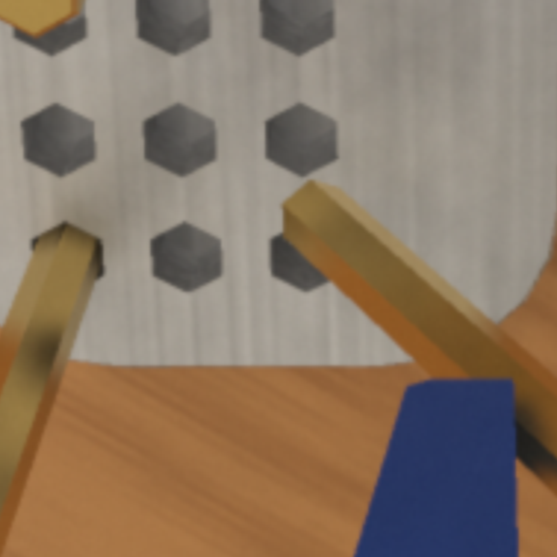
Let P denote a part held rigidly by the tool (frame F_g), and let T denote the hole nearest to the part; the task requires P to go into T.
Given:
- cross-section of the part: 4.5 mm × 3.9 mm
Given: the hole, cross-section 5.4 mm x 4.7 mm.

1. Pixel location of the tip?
x=309, y=209

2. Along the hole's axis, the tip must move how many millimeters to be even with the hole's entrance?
8.4 mm

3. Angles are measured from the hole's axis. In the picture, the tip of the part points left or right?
left

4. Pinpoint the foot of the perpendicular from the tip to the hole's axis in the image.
x=290, y=199

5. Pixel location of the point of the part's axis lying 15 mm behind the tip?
x=432, y=322

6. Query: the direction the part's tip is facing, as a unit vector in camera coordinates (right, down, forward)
[-0.53, -0.33, 0.78]

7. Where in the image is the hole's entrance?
x=301, y=140

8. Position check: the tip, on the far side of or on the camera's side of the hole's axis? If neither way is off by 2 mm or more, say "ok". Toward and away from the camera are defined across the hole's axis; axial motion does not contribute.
ok

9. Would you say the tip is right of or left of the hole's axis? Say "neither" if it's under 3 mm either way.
neither

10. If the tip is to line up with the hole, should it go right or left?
Left

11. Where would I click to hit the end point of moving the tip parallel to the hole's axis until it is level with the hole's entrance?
x=318, y=150

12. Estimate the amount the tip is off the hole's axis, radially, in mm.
1.3
